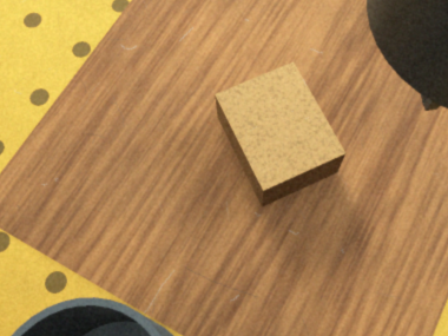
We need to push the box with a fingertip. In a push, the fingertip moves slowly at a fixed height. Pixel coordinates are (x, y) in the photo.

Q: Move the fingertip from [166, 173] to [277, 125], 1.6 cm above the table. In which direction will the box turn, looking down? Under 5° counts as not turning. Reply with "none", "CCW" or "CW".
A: CW
